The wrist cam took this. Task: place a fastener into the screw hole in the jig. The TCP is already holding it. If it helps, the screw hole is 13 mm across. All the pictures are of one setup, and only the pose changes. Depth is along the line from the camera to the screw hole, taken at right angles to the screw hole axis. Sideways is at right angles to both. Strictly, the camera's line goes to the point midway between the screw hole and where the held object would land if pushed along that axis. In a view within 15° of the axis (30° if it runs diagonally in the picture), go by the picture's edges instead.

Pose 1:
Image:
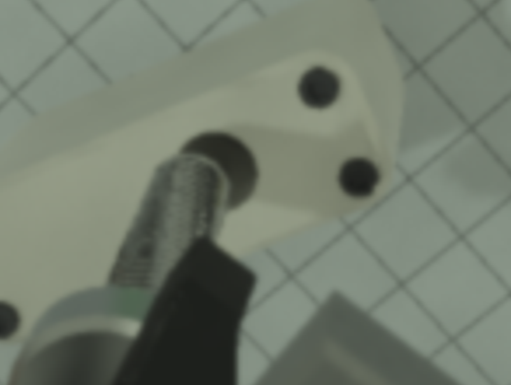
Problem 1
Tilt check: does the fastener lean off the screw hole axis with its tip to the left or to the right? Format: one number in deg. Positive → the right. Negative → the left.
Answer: -4
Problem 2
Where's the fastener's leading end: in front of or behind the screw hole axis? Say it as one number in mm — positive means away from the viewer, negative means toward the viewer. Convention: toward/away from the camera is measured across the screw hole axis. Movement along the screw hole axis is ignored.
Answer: -0.4
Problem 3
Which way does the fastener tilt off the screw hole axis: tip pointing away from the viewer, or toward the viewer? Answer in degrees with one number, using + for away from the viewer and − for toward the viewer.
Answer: -6
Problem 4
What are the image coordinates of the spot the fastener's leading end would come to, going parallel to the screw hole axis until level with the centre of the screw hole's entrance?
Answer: [205, 163]
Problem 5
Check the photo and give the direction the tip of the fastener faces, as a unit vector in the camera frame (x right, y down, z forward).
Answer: [0.04, -0.46, 0.89]
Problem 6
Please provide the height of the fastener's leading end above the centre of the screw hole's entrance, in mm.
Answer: 13.6

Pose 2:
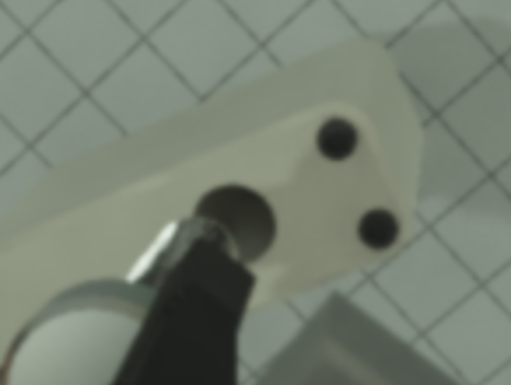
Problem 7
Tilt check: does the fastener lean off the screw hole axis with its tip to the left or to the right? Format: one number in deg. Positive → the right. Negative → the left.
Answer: 2
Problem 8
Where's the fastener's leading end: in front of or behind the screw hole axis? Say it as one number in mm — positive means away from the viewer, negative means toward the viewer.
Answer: 3.8
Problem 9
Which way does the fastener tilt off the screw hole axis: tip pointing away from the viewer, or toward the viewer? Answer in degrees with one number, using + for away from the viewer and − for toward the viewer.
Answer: 2
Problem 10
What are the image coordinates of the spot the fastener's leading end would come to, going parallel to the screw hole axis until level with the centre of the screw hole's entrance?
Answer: [207, 238]
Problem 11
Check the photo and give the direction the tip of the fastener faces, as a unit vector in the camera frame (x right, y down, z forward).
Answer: [0.07, -0.28, 0.96]
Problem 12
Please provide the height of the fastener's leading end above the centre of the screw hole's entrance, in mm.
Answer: 7.8

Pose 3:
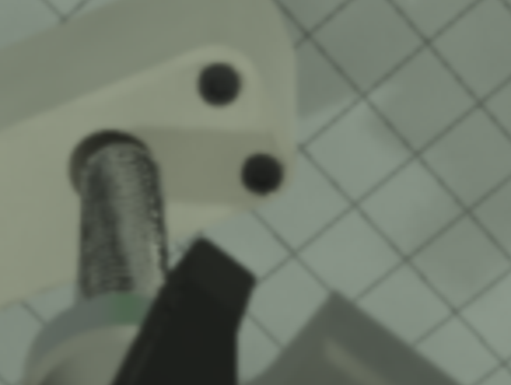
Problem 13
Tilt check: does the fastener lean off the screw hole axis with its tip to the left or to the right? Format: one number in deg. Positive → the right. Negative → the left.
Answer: -6
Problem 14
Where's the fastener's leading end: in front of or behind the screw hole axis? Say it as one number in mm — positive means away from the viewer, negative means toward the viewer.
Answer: -1.5
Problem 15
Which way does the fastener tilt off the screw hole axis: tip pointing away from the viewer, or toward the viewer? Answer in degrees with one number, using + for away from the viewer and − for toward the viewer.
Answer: -2
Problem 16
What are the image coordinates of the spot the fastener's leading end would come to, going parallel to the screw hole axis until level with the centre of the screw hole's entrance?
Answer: [127, 165]
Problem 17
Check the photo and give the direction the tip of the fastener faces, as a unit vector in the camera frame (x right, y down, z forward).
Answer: [-0.15, -0.49, 0.86]
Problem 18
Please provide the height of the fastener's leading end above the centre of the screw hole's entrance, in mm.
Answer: 5.9

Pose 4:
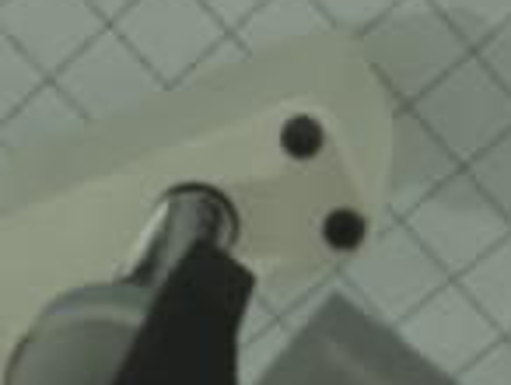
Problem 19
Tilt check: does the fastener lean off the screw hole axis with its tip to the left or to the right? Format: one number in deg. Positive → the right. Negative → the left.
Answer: 0
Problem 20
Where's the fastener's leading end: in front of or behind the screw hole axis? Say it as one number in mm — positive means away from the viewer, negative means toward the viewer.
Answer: 0.0
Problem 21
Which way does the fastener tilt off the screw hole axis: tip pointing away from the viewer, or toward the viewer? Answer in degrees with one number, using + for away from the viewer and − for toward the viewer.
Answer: 0
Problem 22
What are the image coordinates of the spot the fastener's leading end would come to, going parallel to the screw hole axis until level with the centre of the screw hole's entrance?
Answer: [195, 223]
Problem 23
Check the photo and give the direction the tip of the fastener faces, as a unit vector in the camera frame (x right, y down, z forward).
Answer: [0.05, -0.35, 0.93]
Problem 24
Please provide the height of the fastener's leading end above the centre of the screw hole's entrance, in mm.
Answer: 2.1

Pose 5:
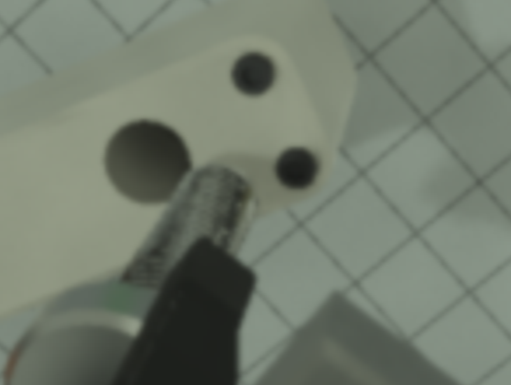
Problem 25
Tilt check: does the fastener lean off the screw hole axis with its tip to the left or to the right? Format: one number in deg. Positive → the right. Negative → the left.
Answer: 1
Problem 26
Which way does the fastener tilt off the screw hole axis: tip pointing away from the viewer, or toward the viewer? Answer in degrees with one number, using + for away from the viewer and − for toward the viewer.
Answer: -7
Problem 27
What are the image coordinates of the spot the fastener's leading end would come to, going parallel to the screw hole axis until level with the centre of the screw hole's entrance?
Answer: [223, 191]
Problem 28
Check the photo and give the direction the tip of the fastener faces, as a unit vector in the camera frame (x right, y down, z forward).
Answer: [0.12, -0.43, 0.90]
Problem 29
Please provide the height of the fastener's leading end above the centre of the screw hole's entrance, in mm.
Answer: 3.8

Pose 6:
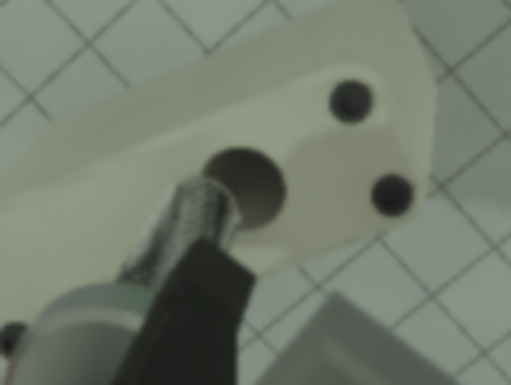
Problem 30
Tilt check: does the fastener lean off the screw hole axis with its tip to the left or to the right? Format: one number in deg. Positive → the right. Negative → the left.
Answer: 0
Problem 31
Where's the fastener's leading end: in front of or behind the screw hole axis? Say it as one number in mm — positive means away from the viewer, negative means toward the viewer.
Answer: 5.5
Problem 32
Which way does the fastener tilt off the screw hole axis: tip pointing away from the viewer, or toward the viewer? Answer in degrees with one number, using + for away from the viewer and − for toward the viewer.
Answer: -1
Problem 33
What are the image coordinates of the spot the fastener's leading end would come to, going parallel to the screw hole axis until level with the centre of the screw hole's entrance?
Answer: [202, 209]
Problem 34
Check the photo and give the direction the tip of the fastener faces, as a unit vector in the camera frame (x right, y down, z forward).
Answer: [0.07, -0.39, 0.92]
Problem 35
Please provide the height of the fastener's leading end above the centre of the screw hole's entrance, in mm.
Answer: 1.9

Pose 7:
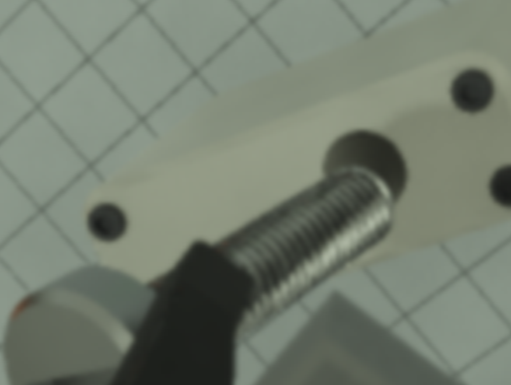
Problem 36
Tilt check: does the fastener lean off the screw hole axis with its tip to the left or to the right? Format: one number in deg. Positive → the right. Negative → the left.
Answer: 17
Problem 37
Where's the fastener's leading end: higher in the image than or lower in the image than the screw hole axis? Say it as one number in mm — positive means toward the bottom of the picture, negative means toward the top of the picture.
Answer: 0.8
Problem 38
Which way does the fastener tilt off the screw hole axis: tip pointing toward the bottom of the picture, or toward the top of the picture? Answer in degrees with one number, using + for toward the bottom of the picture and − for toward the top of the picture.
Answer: -3
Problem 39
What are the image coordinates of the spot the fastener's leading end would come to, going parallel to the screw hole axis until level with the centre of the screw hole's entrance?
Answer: [380, 178]
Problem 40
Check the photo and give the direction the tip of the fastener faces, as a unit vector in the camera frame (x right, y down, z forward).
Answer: [0.52, -0.37, 0.77]
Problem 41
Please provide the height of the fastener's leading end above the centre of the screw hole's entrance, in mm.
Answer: 11.9
